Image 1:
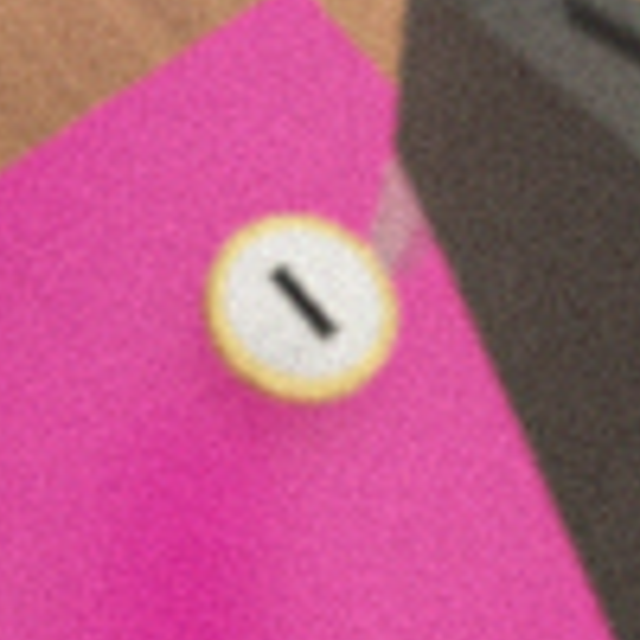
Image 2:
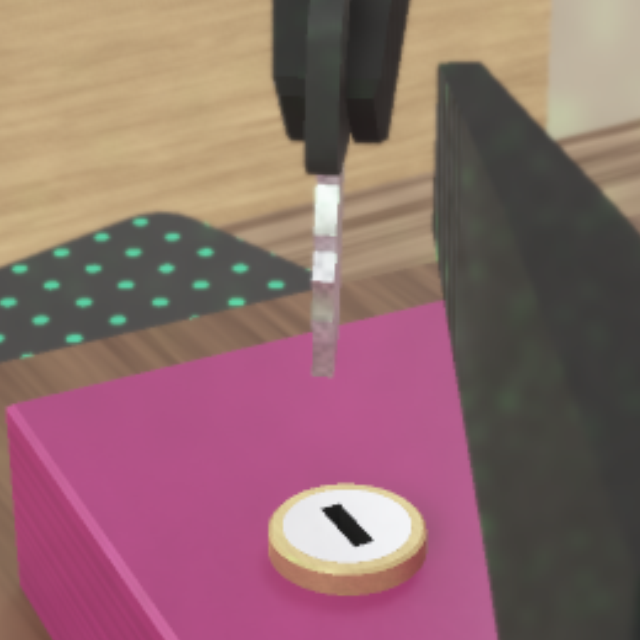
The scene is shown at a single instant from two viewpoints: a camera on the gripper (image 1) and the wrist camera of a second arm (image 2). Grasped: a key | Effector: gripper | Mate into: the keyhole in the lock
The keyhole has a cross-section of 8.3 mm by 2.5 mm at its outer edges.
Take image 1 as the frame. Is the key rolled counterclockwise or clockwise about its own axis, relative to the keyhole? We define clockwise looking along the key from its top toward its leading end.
clockwise
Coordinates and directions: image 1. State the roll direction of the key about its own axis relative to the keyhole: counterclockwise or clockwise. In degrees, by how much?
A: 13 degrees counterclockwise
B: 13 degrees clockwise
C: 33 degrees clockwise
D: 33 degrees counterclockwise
C
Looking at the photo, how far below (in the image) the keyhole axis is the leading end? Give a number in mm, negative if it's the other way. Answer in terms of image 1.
1.6
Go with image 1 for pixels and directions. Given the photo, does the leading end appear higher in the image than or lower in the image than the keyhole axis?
lower
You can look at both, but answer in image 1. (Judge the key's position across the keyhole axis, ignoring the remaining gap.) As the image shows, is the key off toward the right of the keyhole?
Yes
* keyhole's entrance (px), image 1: (303, 302)
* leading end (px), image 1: (384, 245)
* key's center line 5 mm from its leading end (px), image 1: (397, 221)
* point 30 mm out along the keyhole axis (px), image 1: (387, 167)
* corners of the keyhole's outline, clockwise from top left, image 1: (263, 274), (283, 260), (343, 330), (322, 345)
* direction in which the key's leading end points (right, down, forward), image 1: [-0.01, 0.46, 0.89]
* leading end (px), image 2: (323, 371)
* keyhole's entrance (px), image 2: (347, 525)
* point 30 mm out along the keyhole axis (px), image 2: (345, 277)
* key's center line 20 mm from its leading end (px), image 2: (329, 200)
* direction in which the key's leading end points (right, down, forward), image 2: [-0.02, 0.93, 0.37]
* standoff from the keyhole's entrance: 17.9 mm
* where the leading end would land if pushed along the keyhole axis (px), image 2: (325, 514)
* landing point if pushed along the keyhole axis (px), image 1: (334, 320)
